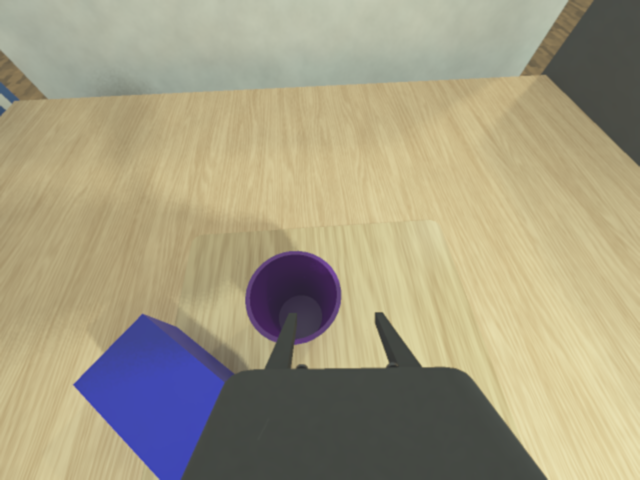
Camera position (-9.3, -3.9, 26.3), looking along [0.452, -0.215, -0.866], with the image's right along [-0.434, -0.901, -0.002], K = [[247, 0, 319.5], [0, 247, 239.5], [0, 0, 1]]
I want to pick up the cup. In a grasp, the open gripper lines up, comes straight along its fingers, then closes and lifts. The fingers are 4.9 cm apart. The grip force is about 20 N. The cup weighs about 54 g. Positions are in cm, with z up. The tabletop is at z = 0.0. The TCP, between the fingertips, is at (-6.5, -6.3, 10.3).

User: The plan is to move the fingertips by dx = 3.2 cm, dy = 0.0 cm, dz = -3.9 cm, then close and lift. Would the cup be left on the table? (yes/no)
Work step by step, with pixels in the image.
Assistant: Open fingertips: (286, 291) and (345, 291)
Their height above the table: 6.4 cm
Way in: clear.
The fingers overlap it by 2.5 cm from their tips.
Width at the pads: 1.1 cm
Once gripped, the pads press on it about 10° from head-on.
Weight: about 54 g
Center of mass: (297, 307)
The pads can hold that.
Answer: no
